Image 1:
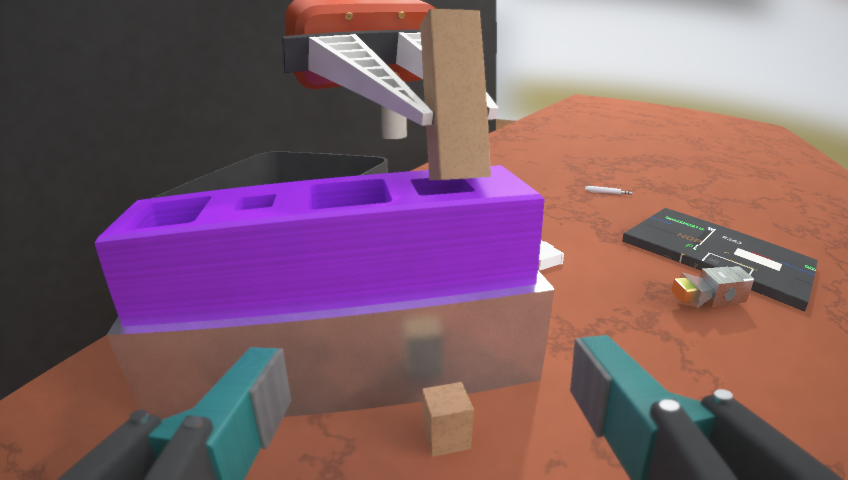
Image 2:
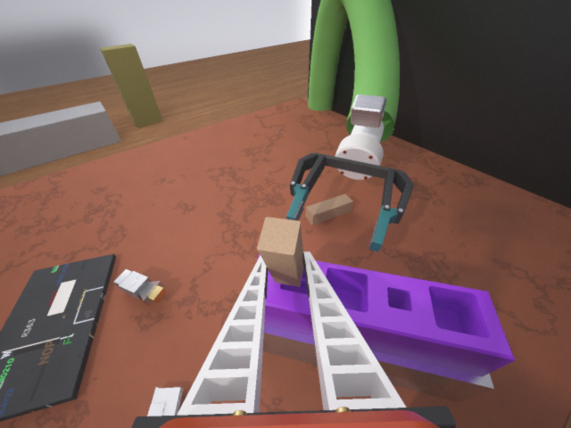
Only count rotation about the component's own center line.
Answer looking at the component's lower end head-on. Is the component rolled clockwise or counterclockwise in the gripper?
Counterclockwise

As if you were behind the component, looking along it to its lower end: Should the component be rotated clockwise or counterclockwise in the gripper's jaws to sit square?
Counterclockwise

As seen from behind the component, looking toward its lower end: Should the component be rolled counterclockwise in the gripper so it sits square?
Yes
